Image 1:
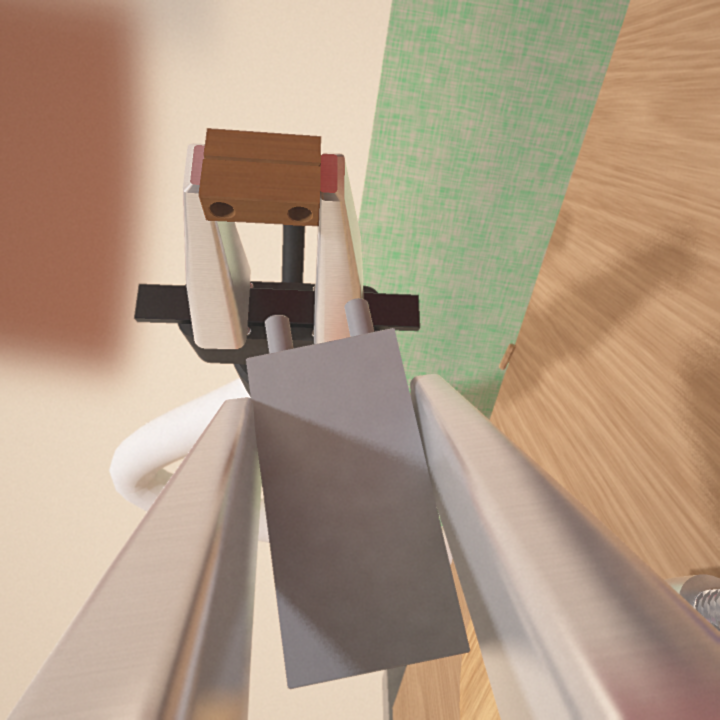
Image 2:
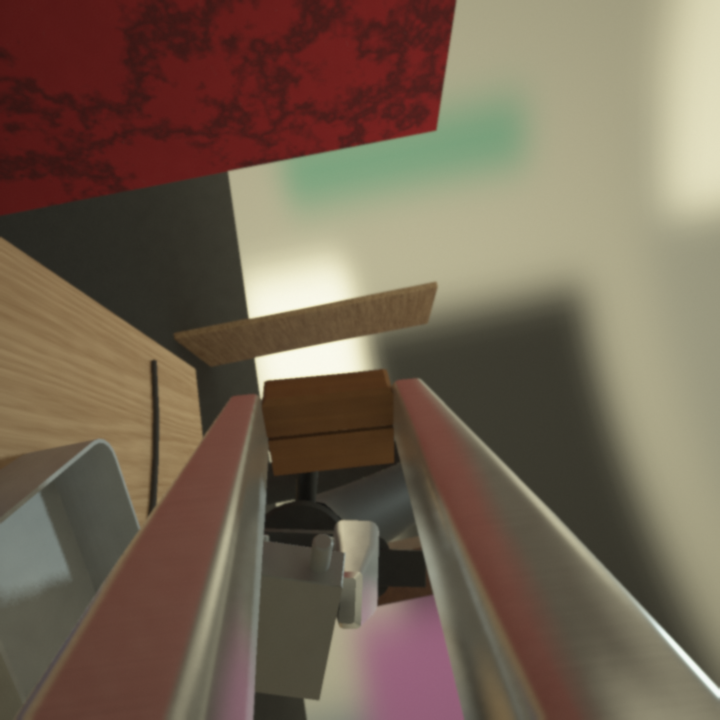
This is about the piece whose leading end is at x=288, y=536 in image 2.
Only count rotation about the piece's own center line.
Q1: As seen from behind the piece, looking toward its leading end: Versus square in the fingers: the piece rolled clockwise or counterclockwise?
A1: Counterclockwise
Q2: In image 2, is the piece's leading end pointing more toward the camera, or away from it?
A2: Toward
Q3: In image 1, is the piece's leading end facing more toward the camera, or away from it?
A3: Away
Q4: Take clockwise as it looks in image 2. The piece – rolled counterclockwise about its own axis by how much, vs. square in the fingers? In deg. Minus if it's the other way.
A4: -5
